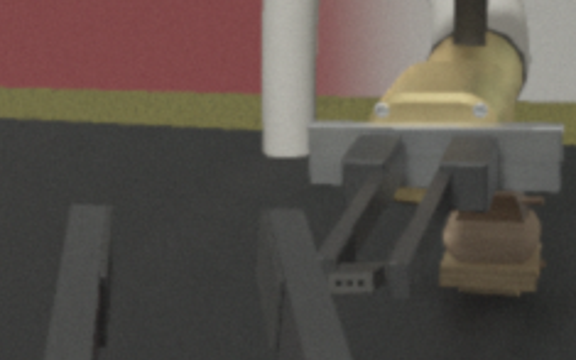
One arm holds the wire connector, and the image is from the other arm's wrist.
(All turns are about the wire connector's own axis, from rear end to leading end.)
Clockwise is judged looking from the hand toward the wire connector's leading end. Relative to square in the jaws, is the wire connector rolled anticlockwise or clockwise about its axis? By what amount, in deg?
5.8 deg clockwise

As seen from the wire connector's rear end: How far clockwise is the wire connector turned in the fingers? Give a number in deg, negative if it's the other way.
5.8

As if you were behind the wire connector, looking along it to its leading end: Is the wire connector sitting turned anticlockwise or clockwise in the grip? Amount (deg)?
5.8 deg clockwise

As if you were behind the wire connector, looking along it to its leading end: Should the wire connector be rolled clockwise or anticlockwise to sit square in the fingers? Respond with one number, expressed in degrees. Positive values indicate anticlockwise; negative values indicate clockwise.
5.8
